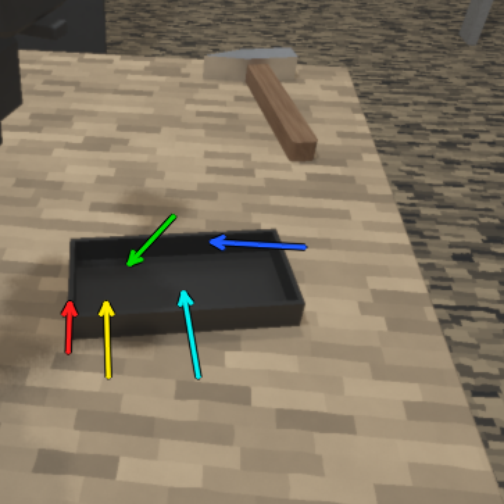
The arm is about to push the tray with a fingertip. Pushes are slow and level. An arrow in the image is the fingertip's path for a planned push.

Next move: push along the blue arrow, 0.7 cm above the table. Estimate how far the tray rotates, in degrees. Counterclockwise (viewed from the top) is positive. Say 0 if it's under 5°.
22
